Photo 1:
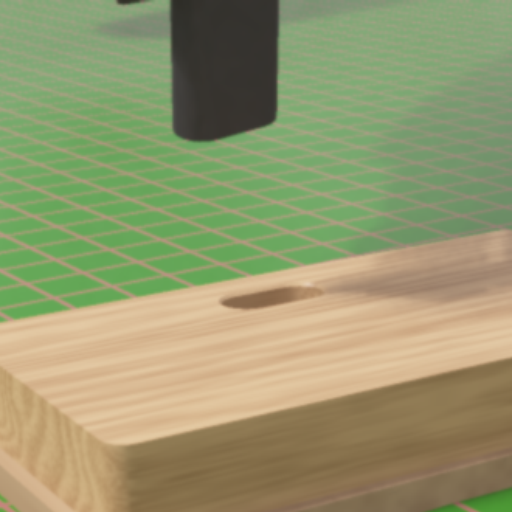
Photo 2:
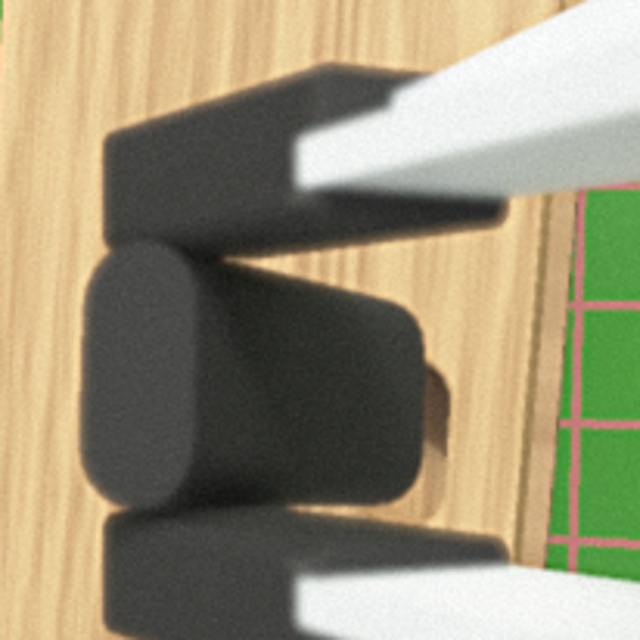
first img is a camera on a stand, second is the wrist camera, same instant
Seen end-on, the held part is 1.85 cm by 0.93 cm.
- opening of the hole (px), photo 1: (273, 295)
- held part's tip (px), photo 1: (225, 122)
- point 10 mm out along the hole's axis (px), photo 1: (270, 238)
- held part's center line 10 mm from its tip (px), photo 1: (225, 65)
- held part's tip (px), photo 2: (375, 401)
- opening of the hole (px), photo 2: (402, 445)
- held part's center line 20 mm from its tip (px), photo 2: (269, 389)
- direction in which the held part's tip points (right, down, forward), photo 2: [0.53, 0.06, 0.85]
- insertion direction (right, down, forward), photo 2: [0.30, -0.04, 0.95]
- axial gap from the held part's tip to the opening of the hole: 30.1 mm
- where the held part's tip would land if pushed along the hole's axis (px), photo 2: (424, 386)
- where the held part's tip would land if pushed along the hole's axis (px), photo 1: (234, 299)
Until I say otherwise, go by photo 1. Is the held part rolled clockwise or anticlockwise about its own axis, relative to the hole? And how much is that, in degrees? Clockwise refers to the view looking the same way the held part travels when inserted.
5 degrees anticlockwise
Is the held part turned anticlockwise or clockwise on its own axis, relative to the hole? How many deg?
5 degrees anticlockwise
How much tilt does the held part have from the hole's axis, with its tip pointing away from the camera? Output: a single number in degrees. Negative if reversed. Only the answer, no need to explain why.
15
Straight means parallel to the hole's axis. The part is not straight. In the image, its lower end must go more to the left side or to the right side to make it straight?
right
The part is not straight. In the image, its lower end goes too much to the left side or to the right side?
left
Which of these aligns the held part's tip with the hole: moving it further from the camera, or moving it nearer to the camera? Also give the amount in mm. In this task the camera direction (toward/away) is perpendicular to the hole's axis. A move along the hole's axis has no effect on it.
1.3 mm further
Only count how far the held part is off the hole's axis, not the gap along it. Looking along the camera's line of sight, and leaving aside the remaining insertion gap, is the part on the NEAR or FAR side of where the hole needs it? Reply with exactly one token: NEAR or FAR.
NEAR
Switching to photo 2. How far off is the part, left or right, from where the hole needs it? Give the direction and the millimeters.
2.4 mm right
